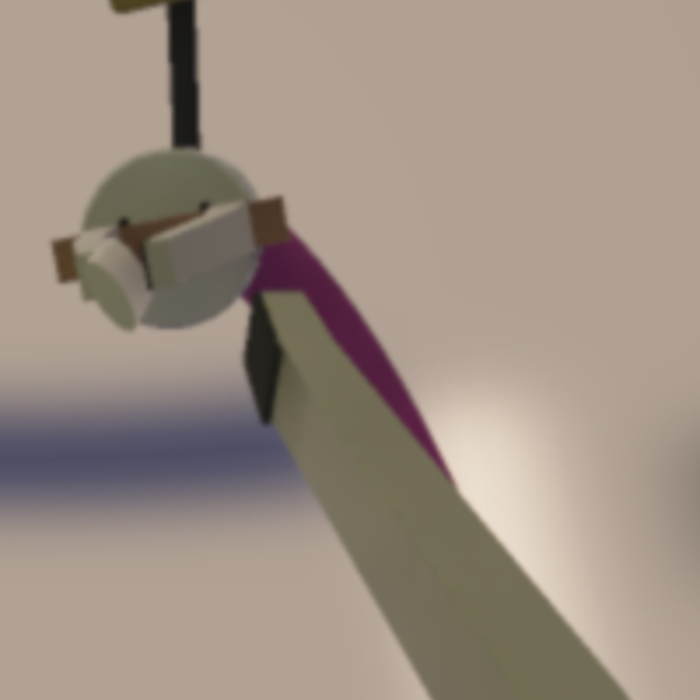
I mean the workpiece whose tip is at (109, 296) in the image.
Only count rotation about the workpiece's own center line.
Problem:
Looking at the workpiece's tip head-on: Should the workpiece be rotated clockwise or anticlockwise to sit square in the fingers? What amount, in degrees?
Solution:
22 deg clockwise
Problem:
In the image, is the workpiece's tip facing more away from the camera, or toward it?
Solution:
toward
